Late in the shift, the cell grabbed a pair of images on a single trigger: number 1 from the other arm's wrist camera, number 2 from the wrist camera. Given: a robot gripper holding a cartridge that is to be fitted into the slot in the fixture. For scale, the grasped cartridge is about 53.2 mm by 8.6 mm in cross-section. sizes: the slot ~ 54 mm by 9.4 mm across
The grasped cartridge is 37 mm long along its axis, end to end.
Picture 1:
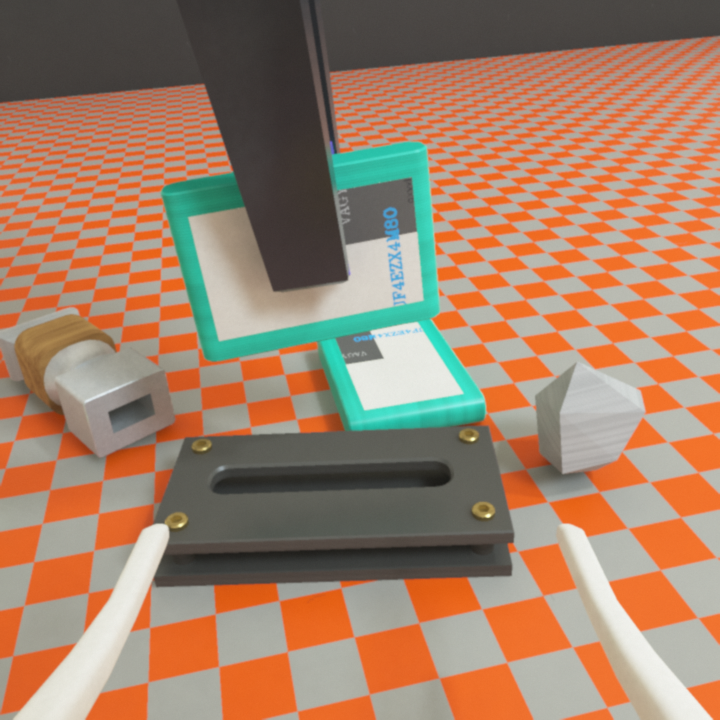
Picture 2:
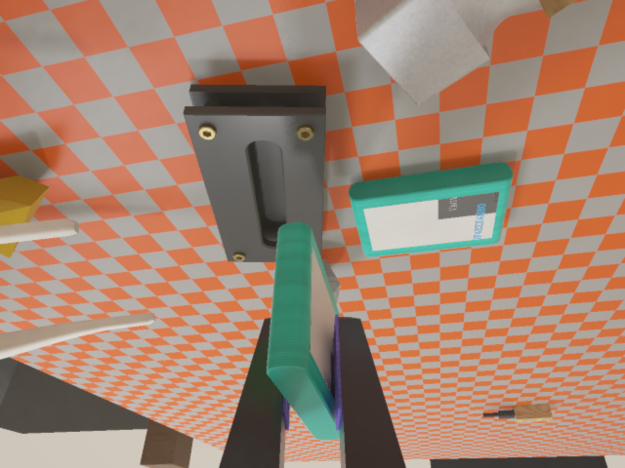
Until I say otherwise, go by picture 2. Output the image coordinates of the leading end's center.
(313,279)
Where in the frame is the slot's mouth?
(270,203)
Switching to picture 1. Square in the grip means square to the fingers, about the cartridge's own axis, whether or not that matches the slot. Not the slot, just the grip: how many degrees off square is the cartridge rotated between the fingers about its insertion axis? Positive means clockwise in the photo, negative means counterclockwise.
-12°
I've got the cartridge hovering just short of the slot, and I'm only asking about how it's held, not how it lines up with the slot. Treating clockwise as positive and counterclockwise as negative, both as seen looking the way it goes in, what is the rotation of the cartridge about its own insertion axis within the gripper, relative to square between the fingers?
-12°
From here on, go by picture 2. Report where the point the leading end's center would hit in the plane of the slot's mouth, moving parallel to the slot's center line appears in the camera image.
(314,203)
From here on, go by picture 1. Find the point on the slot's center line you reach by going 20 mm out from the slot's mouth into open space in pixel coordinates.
(322,400)
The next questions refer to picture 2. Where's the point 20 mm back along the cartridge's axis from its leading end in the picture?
(312,343)
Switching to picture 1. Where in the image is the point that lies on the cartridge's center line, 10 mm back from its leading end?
(316,291)
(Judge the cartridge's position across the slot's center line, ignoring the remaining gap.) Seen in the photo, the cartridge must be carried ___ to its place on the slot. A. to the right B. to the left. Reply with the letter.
B
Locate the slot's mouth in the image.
(329,475)
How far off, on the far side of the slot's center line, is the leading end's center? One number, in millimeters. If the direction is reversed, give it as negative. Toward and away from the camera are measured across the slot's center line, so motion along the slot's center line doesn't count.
14.6
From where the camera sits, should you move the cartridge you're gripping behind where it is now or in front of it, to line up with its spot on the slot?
In front
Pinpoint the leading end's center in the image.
(323,332)
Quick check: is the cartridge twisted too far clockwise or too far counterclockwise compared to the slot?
counterclockwise
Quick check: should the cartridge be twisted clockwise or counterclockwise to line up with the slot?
clockwise
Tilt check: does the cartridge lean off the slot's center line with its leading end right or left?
right
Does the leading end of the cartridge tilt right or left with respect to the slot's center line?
right
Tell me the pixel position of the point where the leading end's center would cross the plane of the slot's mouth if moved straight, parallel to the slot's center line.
(332,437)
